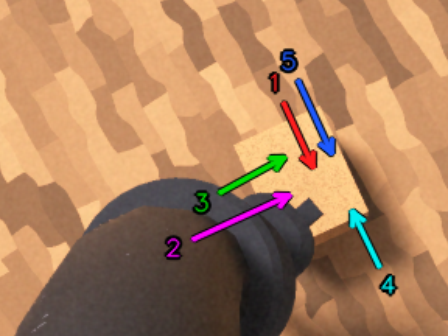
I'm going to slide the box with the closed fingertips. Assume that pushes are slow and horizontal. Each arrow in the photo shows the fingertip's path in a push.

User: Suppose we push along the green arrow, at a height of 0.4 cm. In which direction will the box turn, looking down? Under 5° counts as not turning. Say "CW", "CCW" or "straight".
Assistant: CW

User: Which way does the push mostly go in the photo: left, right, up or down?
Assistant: right

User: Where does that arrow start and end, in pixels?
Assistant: From (220, 192) to (284, 157)
